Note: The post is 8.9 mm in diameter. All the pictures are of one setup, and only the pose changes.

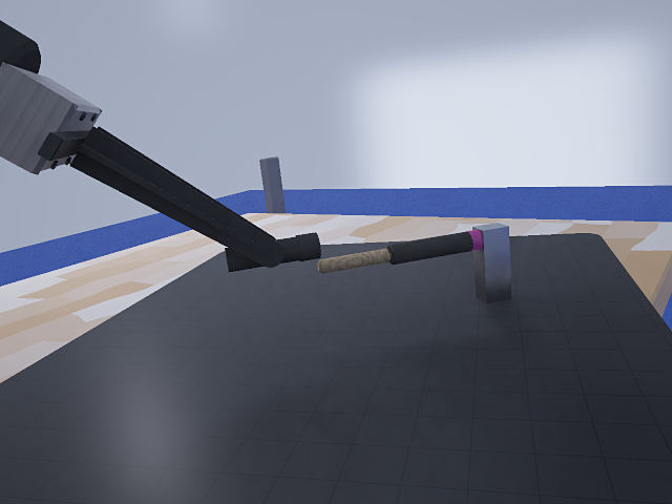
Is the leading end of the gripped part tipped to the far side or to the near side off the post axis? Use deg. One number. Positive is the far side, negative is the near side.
0

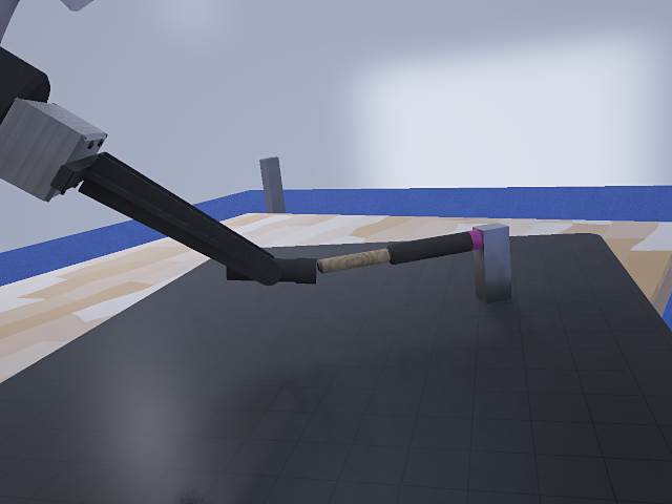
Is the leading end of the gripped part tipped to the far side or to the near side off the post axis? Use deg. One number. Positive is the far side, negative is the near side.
-10

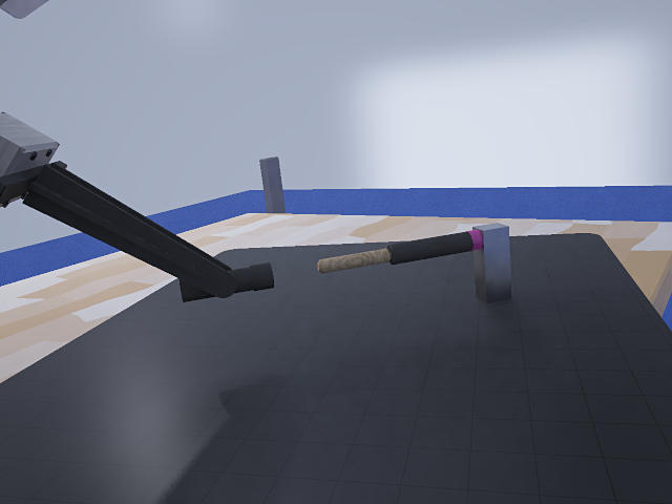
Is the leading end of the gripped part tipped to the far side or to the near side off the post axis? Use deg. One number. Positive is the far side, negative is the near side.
0

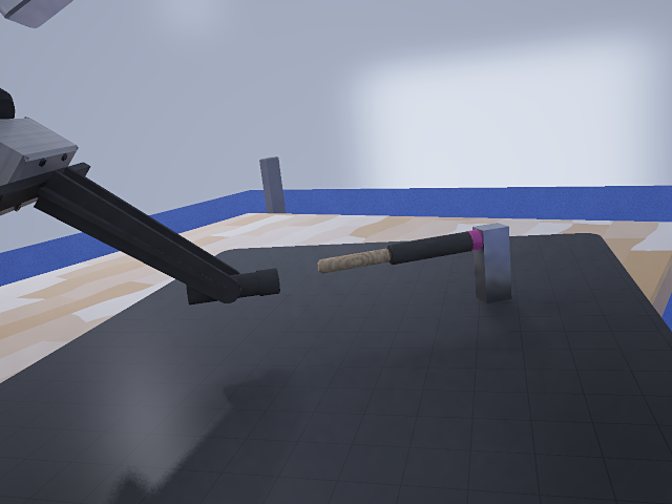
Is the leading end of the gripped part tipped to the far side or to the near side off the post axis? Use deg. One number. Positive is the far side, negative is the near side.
0

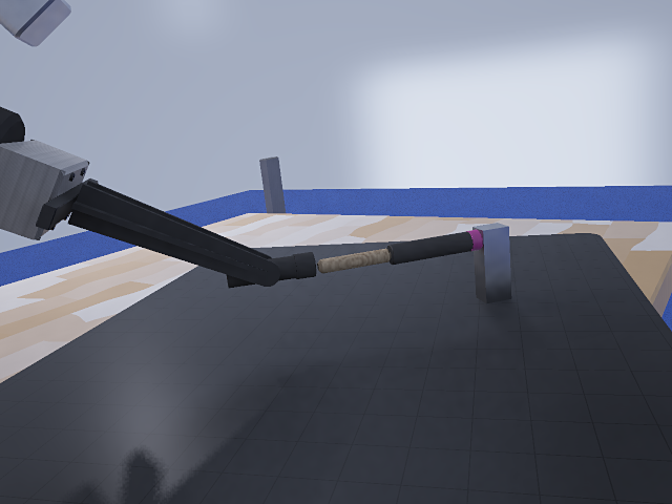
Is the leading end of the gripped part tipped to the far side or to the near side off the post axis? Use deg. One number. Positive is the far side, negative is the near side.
0

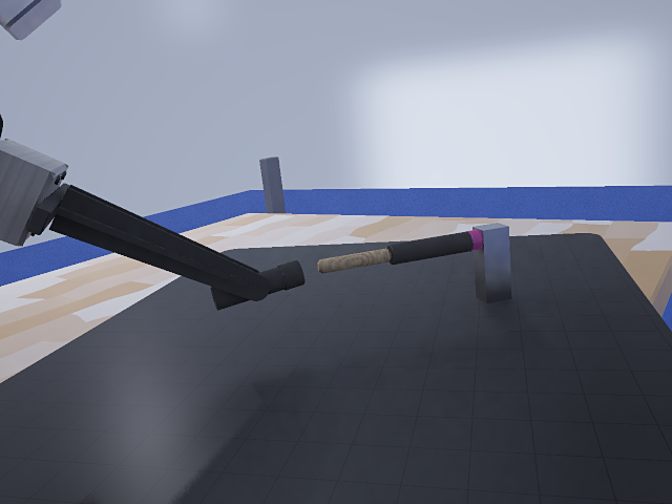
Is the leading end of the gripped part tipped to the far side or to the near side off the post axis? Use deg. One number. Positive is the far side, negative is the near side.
5

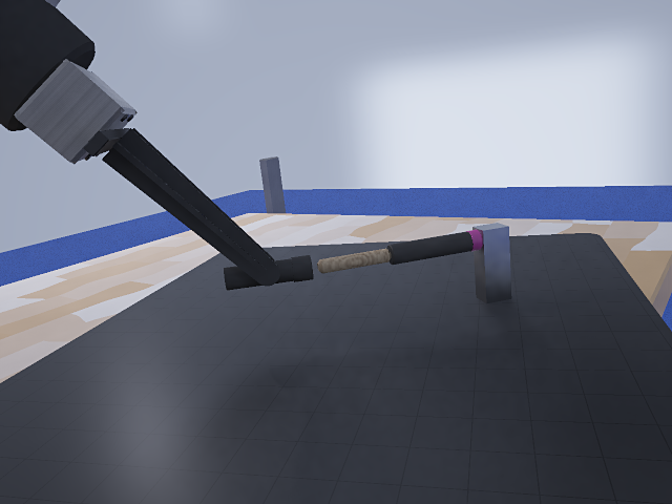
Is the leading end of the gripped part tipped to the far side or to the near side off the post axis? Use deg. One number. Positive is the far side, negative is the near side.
-5

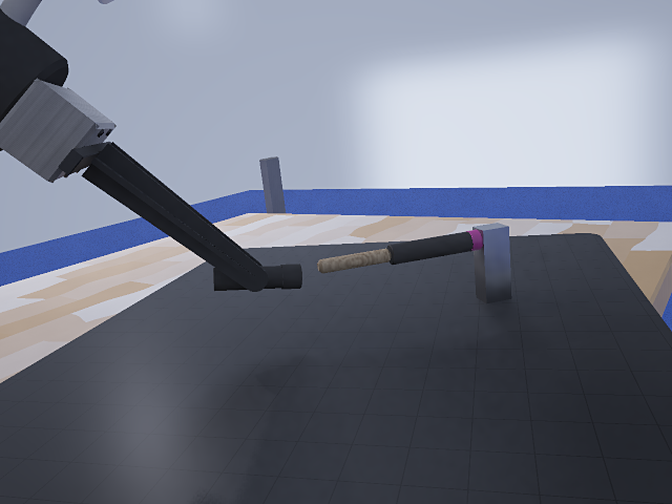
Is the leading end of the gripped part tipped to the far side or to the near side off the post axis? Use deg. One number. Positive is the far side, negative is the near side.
2
